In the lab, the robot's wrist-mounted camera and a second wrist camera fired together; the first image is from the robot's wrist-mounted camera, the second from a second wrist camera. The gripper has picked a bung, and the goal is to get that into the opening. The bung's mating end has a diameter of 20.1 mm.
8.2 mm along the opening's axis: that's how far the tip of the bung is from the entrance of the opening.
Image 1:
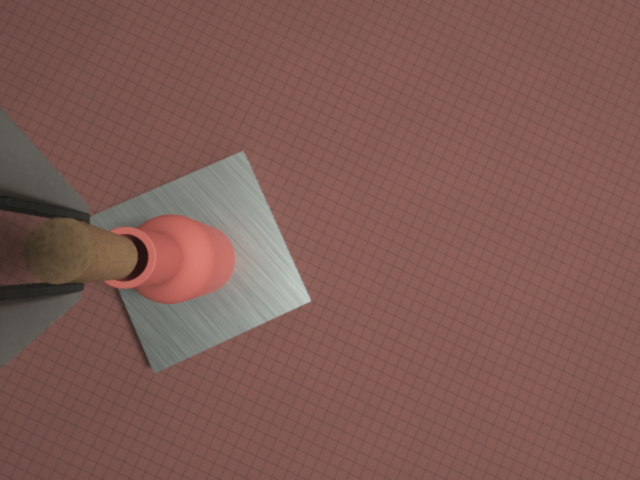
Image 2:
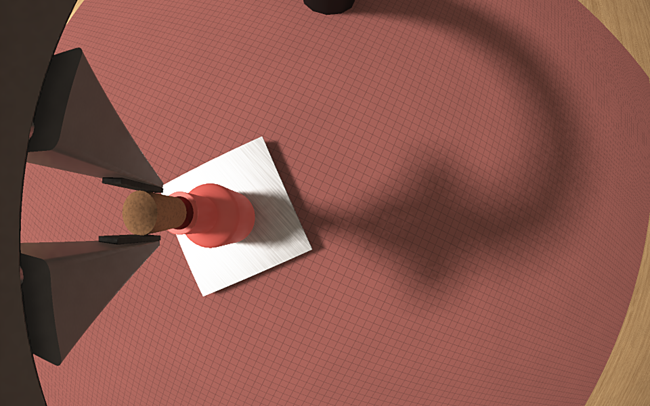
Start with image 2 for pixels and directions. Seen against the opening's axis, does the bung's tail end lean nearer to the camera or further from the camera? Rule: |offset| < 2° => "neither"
neither
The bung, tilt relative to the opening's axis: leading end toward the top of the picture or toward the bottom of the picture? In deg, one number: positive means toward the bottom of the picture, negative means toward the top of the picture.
-3
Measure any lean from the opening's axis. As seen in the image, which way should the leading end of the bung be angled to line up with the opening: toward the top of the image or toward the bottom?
bottom
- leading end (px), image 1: x=114, y=257
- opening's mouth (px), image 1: x=124, y=257
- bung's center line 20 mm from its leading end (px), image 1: x=87, y=253
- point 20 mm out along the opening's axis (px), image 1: x=99, y=256
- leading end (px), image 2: x=172, y=212
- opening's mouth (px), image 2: x=178, y=212
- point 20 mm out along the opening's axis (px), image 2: x=163, y=211
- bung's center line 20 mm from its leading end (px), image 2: x=155, y=212
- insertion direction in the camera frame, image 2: [-0.04, 0.07, 1.00]
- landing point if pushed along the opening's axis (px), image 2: x=178, y=212
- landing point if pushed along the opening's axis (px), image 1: x=124, y=257
